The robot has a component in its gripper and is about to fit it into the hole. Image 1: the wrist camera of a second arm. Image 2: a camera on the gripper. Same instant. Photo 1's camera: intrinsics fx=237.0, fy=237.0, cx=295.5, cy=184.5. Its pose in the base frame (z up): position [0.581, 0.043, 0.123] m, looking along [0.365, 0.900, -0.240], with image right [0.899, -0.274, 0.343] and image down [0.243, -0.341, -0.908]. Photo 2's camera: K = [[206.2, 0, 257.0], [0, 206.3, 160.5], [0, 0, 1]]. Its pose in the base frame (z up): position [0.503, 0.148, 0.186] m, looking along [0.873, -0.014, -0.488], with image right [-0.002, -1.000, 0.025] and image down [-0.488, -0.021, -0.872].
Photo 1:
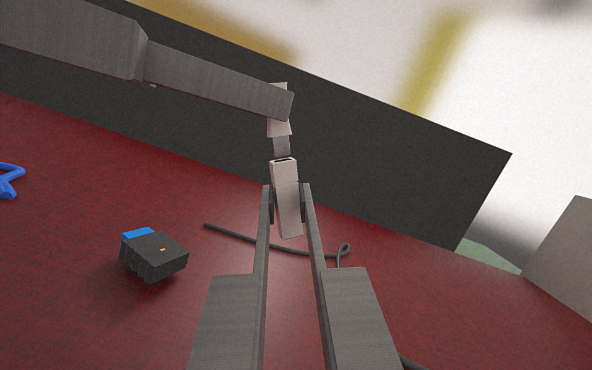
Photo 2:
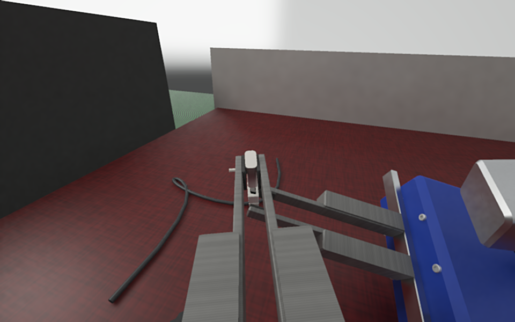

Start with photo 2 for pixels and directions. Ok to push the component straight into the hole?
Yes. It's lined up and straight, so push it straight in.
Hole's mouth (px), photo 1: (282, 160)
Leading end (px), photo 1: (281, 155)
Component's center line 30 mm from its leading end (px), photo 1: (273, 86)
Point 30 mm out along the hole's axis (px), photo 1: (274, 91)
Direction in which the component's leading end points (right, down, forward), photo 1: [0.09, 0.94, 0.34]
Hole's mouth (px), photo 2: (252, 188)
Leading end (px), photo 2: (252, 186)
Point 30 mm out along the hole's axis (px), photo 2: (251, 162)
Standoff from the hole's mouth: 0.0023 m
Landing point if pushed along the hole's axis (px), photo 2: (252, 188)
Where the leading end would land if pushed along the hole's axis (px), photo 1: (282, 160)
